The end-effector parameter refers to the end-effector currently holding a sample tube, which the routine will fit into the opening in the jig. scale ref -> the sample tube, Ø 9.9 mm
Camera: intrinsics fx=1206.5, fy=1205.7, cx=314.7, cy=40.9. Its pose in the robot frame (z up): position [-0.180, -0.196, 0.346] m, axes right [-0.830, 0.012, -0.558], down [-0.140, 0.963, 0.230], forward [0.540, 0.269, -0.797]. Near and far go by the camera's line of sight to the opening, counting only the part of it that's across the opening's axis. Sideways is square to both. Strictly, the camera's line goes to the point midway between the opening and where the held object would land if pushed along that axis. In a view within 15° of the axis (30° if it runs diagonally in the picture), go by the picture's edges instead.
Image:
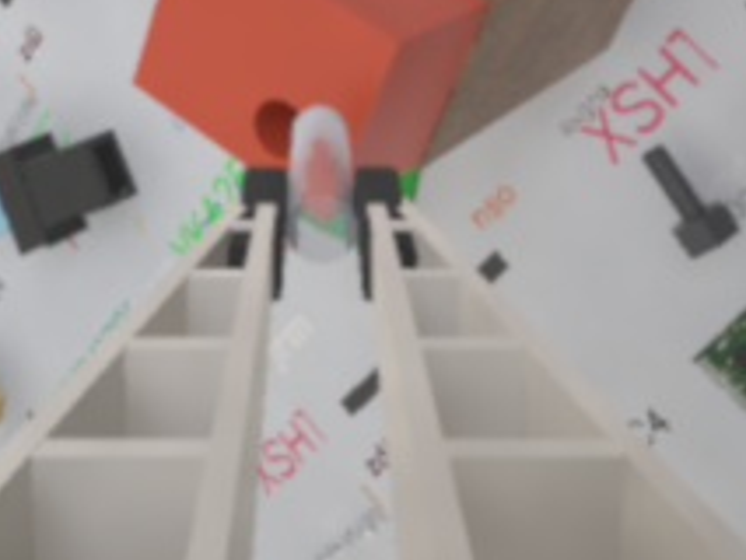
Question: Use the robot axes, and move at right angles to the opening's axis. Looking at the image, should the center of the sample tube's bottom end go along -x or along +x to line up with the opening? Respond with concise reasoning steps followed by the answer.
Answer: Move down in the image ≈ -3.8 mm, along [-0.53, 0.85, 0.00]
Move farther from the camera ≈ 13.9 mm, along [0.85, 0.53, 0.00]
x: -3.8 × -0.53 + 13.9 × 0.85 = 13.8 mm
Final answer: +x
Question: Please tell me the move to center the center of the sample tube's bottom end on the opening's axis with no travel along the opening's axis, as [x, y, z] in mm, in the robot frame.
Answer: [13.8, 4.2, 0.0]
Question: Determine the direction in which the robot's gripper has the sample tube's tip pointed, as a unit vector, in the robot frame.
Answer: [0.56, 0.10, -0.83]
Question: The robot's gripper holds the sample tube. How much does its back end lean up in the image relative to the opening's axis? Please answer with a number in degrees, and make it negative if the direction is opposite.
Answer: -12
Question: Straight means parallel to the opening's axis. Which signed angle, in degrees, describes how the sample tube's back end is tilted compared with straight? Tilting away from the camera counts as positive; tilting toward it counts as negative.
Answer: -32°
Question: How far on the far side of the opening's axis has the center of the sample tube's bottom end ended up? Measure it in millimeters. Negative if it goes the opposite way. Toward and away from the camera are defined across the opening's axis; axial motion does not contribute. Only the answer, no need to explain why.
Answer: -13.9
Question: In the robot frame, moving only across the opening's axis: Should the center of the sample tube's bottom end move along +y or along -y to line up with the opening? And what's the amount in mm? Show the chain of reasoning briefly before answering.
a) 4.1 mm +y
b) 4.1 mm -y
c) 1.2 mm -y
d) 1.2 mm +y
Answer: Move down in the image ≈ -3.8 mm, along [-0.53, 0.85, 0.00]
Move farther from the camera ≈ 13.9 mm, along [0.85, 0.53, 0.00]
y: -3.8 × 0.85 + 13.9 × 0.53 = 4.1 mm
Final answer: a
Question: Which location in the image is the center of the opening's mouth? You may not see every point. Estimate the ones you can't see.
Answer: (279, 129)
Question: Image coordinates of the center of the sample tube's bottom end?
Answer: (319, 131)
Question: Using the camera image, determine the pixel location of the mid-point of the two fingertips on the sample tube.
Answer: (320, 188)
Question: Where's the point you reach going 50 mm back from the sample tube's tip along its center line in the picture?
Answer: (321, 220)
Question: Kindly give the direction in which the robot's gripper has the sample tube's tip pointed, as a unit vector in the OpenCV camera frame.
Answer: [0.00, -0.17, 0.98]
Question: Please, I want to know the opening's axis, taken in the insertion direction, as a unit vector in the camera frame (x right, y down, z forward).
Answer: [0.56, -0.23, 0.80]
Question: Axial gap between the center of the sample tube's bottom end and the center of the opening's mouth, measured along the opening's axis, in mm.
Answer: 6.6 mm
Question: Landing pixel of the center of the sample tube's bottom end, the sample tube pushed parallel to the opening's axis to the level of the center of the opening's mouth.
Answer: (339, 121)
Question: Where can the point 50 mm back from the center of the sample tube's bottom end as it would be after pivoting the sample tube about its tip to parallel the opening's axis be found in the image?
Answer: (133, 229)
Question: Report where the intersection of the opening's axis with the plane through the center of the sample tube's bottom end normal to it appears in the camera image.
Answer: (259, 139)
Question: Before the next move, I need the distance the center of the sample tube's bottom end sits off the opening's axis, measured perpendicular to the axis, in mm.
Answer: 14.4 mm
